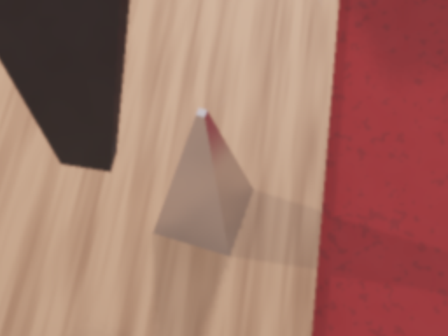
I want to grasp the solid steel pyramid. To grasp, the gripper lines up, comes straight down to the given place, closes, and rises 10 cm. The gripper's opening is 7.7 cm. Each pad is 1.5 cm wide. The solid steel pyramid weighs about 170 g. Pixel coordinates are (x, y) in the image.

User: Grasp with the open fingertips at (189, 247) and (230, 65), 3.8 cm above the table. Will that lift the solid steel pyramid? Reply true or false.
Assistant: true
